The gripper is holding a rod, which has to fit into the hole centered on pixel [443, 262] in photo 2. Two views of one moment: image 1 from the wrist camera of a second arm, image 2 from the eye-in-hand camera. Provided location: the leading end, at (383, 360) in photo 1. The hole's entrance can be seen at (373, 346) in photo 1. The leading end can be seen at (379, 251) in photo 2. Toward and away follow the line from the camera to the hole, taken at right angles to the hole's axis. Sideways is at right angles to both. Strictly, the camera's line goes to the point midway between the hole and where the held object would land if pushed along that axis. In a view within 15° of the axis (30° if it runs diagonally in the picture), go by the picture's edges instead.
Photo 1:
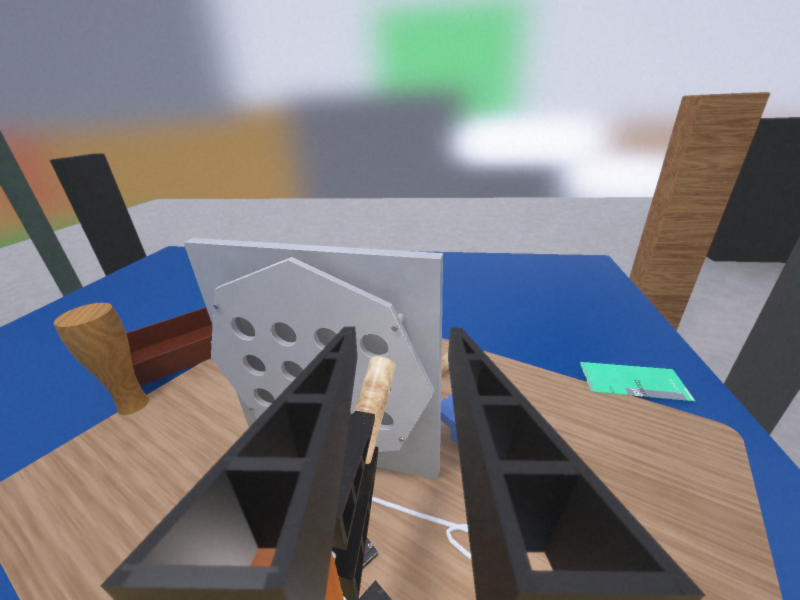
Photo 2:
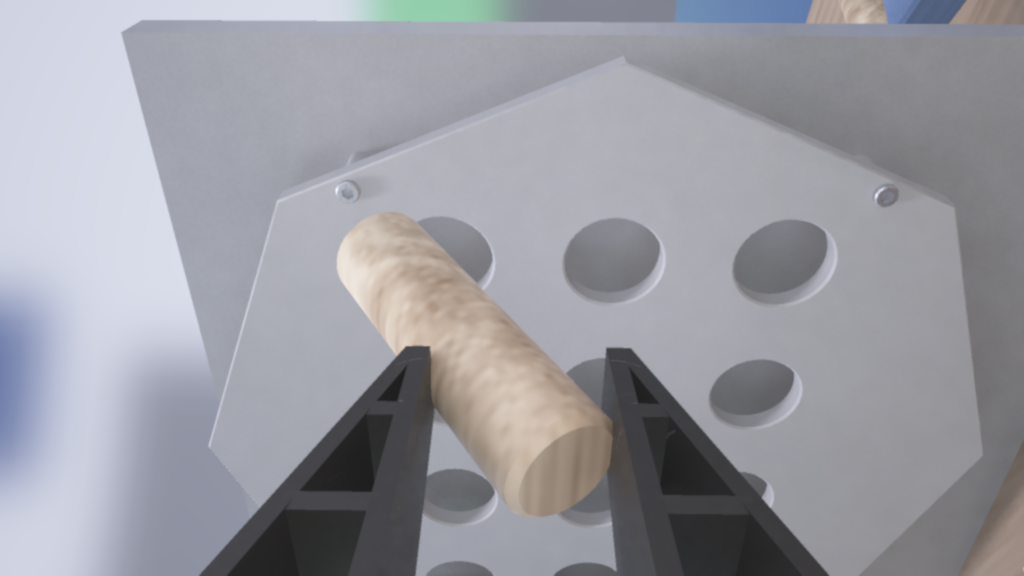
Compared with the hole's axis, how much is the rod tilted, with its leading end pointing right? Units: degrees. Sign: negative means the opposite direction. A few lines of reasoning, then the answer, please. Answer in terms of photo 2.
Leading end at (379, 251)
50 mm back along its center line: (536, 436)
If it were straight, that would be at (312, 466)
The difference has a component of 213.8 px right
At about 8.29 px/mm, that's 213.8 / 8.29 = 25.8 mm
Its tail end leans asin(25.8 / 50) = 31° that way, so its leading end points left
Answer: -31
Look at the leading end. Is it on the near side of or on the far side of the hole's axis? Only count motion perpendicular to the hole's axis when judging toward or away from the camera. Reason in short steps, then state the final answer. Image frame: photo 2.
Photo 2: leading end at (379, 251), hole at (443, 262)
Photo 1: leading end at (383, 360), hole at (373, 346)
Let g be the gap along the axis, d the offset away from photo 2's camera, and s the offset to the right in photo 2
s ≈ -12.0 mm
In photo 2 it looks 0.1 mm out along the axis: 0.52 g + 0.85 d + 0.06 s = 0.1
In photo 1 it looks 9.4 mm across the axis (right is positive): -0.97 d + 0.23 s = 9.4
Solving: g = 22.1 mm, d = -12.5 mm
Answer: near side
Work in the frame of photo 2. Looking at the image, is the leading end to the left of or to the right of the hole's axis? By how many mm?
left, 12.0 mm
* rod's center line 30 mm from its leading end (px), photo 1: (369, 410)
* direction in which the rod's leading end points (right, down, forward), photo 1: [0.25, -0.86, 0.45]
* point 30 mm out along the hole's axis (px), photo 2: (428, 350)
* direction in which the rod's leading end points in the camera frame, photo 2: [-0.51, -0.49, 0.70]
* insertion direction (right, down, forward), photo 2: [0.01, -0.54, 0.84]
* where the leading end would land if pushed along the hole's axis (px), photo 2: (397, 194)
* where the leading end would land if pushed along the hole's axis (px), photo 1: (394, 339)
